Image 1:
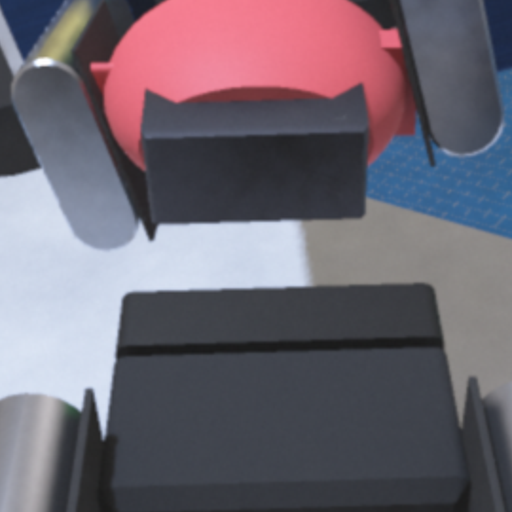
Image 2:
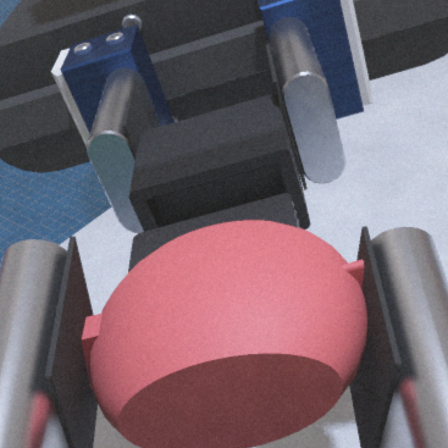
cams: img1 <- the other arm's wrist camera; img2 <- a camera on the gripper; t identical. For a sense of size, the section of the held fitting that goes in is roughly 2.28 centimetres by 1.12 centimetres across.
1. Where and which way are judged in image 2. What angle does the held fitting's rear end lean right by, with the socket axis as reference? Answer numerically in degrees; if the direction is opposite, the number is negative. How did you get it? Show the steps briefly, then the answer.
Leading end at (222, 243)
30 mm back along its center line: (228, 402)
If it were straight, that would be at (227, 402)
The difference has a component of 0.9 px right
At about 9.25 px/mm, that's 0.9 / 9.25 = 0.1 mm
Its rear end leans asin(0.1 / 30) = 0° that way
Final answer: 0

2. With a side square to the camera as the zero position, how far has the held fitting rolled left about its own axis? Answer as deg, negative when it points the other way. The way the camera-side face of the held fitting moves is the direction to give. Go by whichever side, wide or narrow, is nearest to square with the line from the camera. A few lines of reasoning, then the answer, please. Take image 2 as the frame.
Across its leading end, its midline runs from (151, 262) to (295, 223)
Square to the camera, that would run from (146, 246) to (297, 240)
So it's rolled about 15° left
Final answer: +15

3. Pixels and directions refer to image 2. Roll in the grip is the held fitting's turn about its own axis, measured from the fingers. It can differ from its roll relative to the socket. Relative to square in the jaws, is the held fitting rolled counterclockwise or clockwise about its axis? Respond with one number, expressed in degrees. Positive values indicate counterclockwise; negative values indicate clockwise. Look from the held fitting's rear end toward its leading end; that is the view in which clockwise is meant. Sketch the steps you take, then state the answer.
Across its leading end, its midline runs from (151, 262) to (295, 223)
Square in the fingers, that would run from (146, 245) to (297, 240)
So it's rolled about 16° counterclockwise
Final answer: +16

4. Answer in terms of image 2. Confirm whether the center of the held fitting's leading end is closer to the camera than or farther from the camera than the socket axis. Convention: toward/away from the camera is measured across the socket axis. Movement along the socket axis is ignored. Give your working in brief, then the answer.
Image 2: leading end at (222, 243), socket at (221, 211)
Image 1: leading end at (256, 179), socket at (280, 354)
Let g be the gap along the axis, d the offset away from image 2's camera, and s the offset to the right in image 2
s ≈ 0.0 mm
In image 2 it looks 4.6 mm out along the axis: 0.54 g + 0.84 d = 4.6
In image 1 it looks 17.9 mm out along the axis: 0.68 g - 0.7 d - 0.2 s = 17.9
Solving: g = 19.2 mm, d = -6.9 mm
Final answer: closer
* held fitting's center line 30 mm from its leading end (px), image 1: (254, 38)
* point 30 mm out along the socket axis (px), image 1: (274, 173)
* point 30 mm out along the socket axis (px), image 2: (225, 329)
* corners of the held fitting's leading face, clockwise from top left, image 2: (138, 233), (286, 192), (304, 252), (163, 289)
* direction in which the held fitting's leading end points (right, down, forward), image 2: [-0.03, -0.55, 0.83]
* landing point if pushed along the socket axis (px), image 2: (220, 176)
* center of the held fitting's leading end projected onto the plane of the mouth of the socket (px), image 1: (258, 302)

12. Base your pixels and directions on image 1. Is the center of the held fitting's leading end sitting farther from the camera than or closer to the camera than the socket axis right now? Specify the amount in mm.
closer, 6.5 mm

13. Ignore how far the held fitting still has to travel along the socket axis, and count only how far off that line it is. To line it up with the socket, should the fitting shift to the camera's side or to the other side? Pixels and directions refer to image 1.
the other side
